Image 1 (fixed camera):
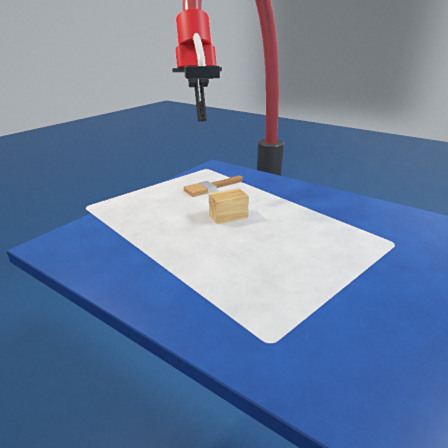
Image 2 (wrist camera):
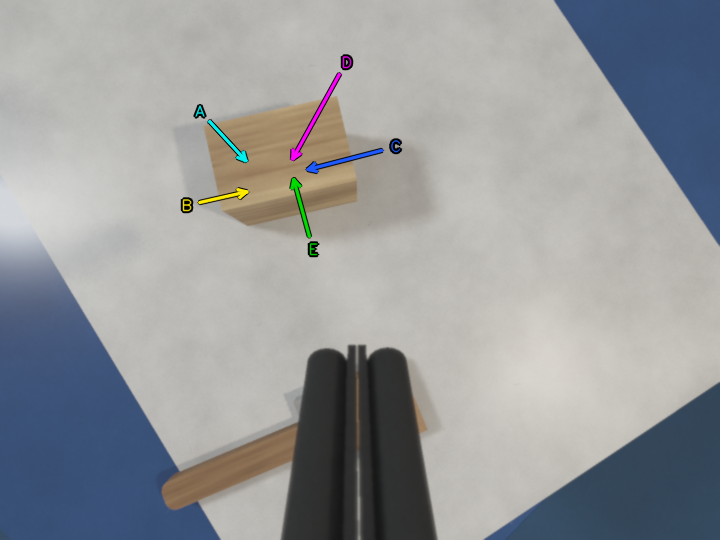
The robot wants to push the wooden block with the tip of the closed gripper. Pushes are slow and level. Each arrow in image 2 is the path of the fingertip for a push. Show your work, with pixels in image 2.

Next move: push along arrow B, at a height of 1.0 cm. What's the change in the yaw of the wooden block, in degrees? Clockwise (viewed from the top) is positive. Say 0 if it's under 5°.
Center of mass: (288, 167)
Path: (199, 202) to (246, 191)
Looking along the push, its line passes 0.4 cm right of the center of mass.
That leaves almost no lever to turn it.
Answer: 0
